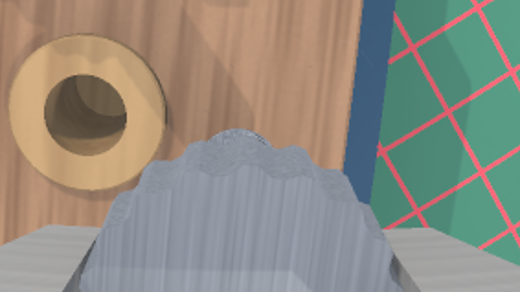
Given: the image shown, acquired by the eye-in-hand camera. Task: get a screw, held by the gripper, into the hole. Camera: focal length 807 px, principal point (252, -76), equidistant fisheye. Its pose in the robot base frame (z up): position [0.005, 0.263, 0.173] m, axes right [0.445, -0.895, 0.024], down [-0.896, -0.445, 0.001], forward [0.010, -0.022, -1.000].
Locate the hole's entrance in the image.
(84, 115)
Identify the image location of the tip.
(237, 166)
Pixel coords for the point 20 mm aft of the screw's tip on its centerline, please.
(238, 216)
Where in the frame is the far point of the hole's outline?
(73, 153)
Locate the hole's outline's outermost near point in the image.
(97, 76)
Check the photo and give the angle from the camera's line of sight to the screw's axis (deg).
17
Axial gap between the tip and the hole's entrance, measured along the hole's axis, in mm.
3.9 mm
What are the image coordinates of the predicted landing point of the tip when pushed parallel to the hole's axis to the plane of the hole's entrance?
(237, 158)
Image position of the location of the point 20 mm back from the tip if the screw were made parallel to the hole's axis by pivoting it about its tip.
(238, 216)
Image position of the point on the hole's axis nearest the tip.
(79, 122)
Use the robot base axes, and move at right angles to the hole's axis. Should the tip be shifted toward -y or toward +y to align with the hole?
+y
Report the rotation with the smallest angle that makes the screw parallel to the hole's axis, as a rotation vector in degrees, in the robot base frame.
[0, 0, 0]
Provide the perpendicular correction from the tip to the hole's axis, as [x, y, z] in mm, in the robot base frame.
[-4.3, 22.8, 0.0]
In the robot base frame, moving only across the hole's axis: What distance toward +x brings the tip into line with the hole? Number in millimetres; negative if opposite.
-4.3
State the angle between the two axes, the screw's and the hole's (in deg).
0
